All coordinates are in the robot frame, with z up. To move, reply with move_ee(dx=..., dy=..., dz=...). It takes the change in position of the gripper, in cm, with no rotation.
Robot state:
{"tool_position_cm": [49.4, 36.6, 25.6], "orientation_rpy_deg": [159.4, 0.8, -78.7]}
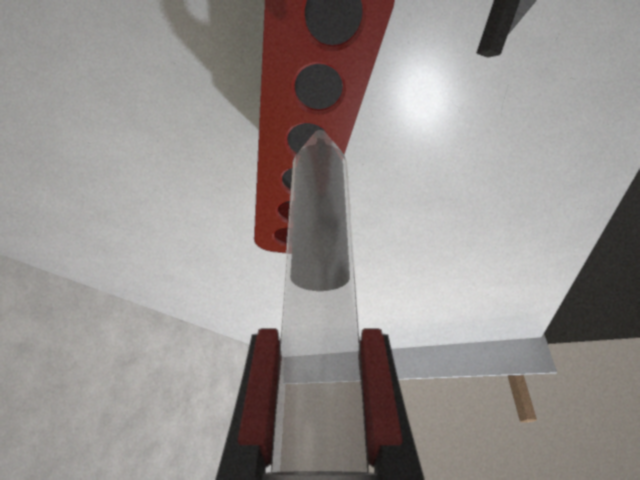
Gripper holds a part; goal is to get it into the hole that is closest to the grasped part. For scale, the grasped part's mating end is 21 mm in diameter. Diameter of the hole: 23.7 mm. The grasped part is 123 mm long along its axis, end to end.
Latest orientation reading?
[159.4, 0.8, -78.7]
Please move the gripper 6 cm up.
move_ee(dx=0.0, dy=0.0, dz=6.0)
